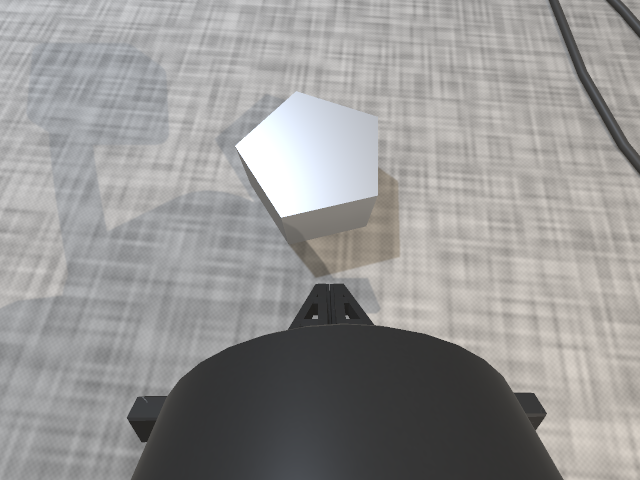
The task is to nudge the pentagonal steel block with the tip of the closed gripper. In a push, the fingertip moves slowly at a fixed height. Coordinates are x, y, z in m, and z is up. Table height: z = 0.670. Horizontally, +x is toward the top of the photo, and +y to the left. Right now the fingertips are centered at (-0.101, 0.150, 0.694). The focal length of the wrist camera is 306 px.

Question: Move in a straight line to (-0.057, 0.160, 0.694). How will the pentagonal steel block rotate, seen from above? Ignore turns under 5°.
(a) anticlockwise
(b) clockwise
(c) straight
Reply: b

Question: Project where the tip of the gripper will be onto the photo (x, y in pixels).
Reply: (306, 187)

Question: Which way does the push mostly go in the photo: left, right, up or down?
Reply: up

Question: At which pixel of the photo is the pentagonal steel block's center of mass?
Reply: (314, 171)

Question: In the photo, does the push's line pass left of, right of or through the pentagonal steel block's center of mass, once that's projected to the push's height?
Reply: Left of it

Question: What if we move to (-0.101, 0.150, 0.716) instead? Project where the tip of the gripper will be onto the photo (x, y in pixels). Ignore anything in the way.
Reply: (331, 274)

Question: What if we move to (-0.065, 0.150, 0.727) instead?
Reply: (331, 157)
